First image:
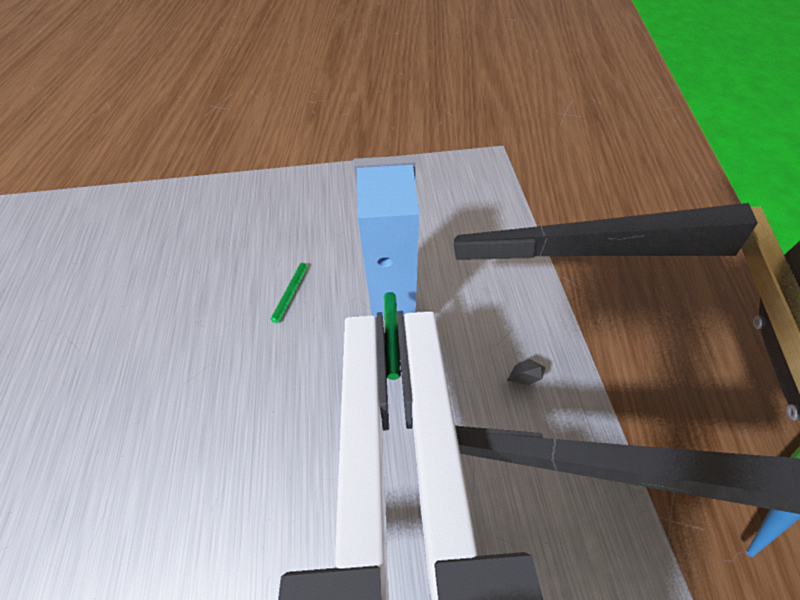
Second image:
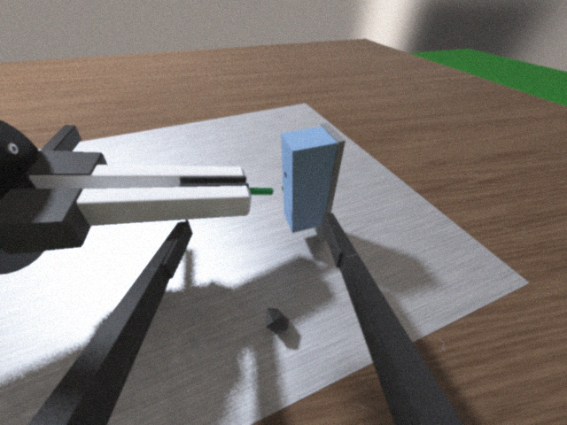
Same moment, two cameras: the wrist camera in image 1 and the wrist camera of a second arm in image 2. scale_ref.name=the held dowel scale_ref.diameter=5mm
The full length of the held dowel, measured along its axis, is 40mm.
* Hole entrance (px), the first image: (384, 262)
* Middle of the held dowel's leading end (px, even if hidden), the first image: (389, 295)
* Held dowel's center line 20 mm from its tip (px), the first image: (391, 332)
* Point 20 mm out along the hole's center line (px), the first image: (387, 305)
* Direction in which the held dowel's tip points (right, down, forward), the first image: [-0.04, -0.67, 0.74]
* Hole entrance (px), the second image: (285, 176)
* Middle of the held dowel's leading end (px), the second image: (272, 191)
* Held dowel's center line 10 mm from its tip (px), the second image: (257, 191)
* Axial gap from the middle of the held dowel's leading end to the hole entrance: 0.0096 m
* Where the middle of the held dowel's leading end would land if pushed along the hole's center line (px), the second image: (286, 188)
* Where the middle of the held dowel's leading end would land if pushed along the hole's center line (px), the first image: (388, 275)

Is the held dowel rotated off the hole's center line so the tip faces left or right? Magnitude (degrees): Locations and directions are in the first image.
1° right

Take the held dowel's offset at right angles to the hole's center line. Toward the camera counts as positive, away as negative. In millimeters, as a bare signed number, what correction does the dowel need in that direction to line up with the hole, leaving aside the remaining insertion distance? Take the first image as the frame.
9.1

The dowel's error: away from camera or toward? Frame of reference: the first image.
Away from the camera.

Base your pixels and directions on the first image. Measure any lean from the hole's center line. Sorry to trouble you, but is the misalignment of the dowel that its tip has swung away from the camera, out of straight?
Yes

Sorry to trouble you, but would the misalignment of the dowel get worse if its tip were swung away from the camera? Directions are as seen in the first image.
Yes
